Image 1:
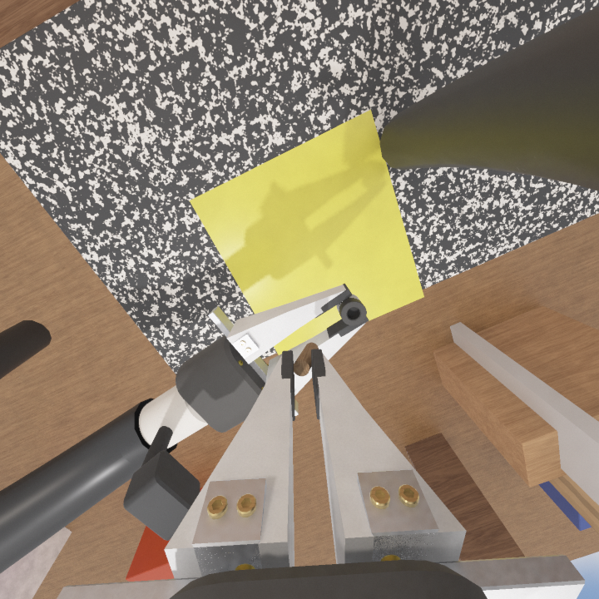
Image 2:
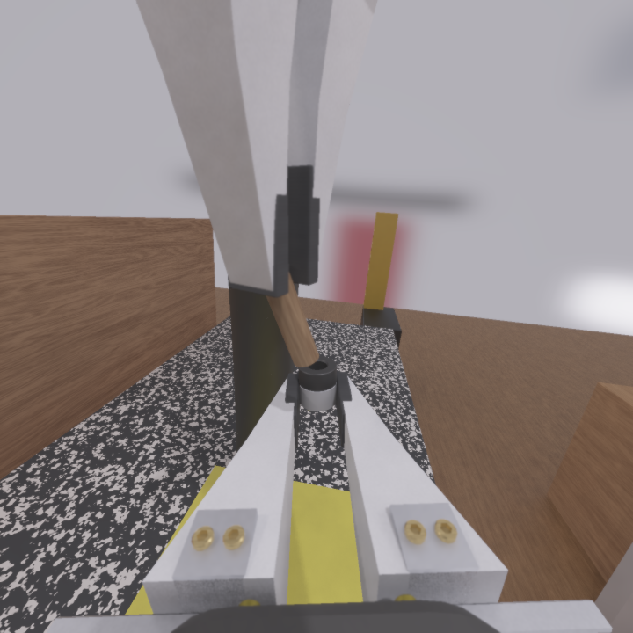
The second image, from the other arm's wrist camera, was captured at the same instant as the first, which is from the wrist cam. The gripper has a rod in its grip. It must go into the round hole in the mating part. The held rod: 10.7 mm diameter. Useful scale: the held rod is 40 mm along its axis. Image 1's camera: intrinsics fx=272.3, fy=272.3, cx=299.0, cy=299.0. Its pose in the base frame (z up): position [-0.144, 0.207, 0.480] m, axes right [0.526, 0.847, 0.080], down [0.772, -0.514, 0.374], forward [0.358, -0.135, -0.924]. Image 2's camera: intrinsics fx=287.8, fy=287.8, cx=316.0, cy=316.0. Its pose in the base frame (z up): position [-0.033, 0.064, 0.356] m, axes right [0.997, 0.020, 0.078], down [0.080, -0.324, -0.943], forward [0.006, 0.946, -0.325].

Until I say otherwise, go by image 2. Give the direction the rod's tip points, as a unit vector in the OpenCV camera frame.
[0.30, 0.87, 0.40]

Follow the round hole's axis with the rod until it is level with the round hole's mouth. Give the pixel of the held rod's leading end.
(308, 411)

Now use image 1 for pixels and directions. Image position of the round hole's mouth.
(353, 313)

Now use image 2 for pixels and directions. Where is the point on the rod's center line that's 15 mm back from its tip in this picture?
(294, 327)

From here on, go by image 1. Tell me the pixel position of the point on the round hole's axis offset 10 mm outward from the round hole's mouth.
(356, 318)

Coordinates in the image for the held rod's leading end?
(311, 349)

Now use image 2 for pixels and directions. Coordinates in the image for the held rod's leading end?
(306, 359)

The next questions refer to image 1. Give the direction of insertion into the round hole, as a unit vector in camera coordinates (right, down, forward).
[-0.03, -0.30, 0.95]

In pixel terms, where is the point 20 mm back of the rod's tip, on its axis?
(307, 357)

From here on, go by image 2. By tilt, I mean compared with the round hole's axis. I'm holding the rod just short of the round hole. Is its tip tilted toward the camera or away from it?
Away from the camera.

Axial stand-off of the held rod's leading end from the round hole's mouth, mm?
24.9 mm

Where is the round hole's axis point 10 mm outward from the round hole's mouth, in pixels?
(317, 348)

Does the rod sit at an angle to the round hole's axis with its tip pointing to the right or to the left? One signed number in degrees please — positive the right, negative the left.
+16.5

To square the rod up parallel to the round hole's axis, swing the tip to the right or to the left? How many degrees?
Left, 16.5°

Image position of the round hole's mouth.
(317, 364)

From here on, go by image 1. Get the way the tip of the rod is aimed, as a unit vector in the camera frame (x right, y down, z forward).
[0.21, -0.12, 0.97]

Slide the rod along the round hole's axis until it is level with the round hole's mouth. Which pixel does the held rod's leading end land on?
(309, 335)

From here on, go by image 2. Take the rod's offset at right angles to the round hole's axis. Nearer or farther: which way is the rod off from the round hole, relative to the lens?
Nearer

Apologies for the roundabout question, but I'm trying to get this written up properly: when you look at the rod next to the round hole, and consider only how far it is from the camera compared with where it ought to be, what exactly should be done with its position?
Move it farther from the camera

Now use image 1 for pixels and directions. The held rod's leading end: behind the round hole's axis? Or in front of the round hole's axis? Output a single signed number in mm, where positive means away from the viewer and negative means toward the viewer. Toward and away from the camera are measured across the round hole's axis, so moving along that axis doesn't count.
+5.3
